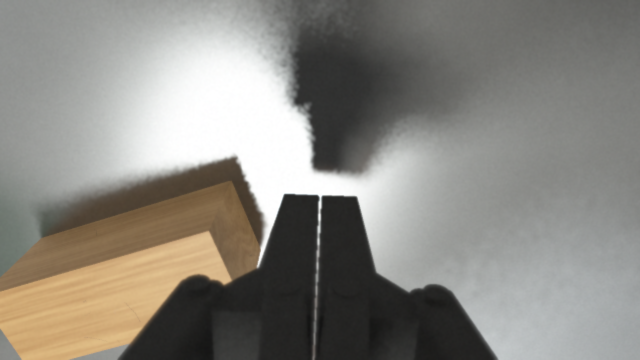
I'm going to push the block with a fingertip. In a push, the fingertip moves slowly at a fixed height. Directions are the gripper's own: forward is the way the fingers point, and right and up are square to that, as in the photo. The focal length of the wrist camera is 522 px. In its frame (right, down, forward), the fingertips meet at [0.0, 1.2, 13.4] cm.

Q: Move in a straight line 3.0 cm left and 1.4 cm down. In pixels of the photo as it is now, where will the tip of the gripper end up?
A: [202, 266]

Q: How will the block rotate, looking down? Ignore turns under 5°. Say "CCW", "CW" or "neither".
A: neither
